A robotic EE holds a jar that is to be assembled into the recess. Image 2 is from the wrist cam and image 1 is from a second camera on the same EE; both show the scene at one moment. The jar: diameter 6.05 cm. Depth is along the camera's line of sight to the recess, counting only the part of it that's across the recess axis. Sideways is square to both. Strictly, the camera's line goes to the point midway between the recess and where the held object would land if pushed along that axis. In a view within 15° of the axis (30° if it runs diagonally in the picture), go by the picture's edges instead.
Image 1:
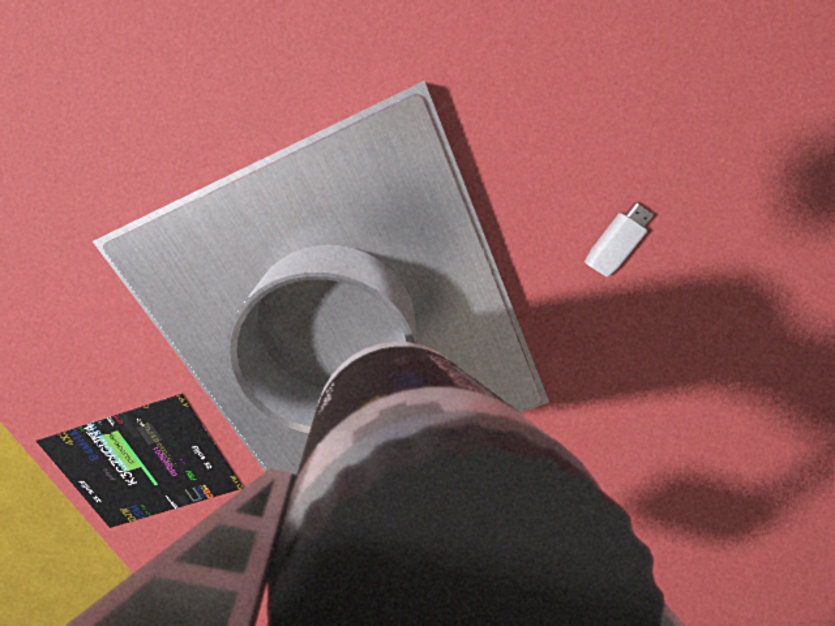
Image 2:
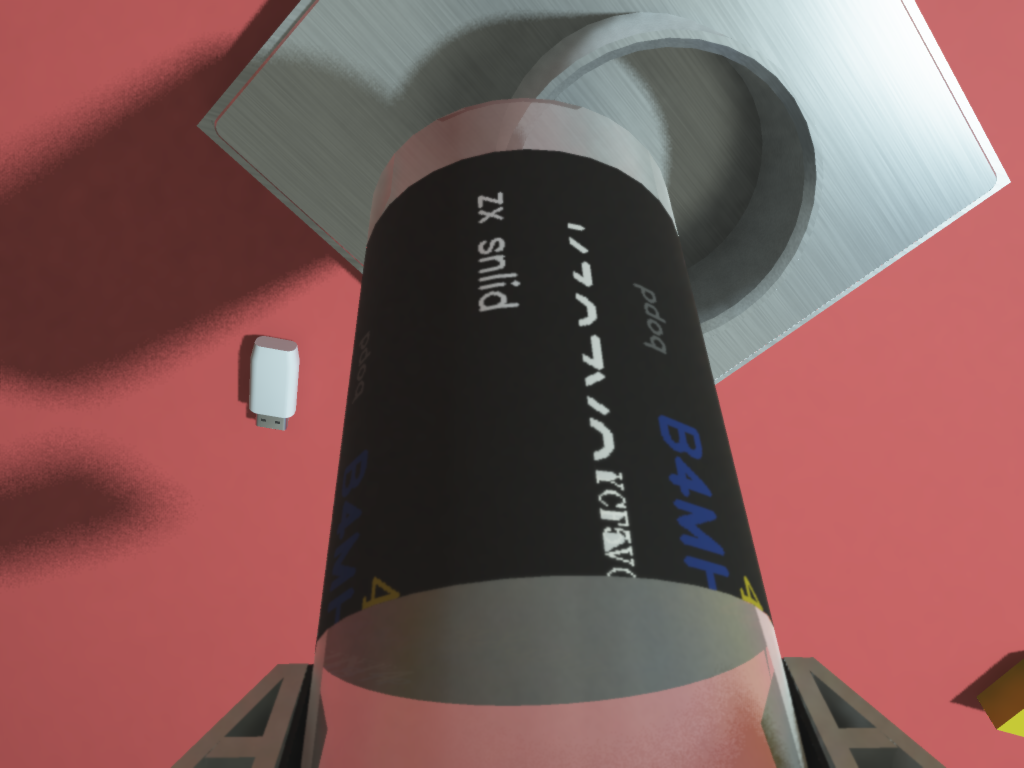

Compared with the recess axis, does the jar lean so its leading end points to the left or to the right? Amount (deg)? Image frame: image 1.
Left, 2°
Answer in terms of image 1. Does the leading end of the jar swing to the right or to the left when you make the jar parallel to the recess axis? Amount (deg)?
Right, 2°
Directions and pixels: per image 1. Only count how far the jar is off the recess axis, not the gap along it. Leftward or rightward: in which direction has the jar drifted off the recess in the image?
Rightward
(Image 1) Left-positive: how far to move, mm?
32 mm
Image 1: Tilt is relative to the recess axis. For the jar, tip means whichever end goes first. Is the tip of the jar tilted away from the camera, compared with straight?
Yes
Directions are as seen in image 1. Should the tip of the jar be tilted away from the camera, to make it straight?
No
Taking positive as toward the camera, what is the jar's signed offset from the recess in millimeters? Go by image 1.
-9 mm
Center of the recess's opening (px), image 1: x=323, y=361
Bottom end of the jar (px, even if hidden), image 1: x=396, y=419
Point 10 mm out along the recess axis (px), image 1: x=319, y=374
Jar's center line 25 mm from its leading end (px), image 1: x=403, y=440
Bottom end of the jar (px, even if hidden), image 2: x=519, y=225
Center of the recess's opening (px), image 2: x=657, y=210
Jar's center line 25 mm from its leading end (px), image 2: x=525, y=316
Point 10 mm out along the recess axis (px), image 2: x=665, y=225
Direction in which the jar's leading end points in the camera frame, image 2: [-0.03, -0.81, 0.58]
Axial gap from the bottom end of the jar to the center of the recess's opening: 21 mm
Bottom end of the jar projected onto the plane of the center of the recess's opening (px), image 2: x=517, y=194
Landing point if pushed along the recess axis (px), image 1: x=397, y=390
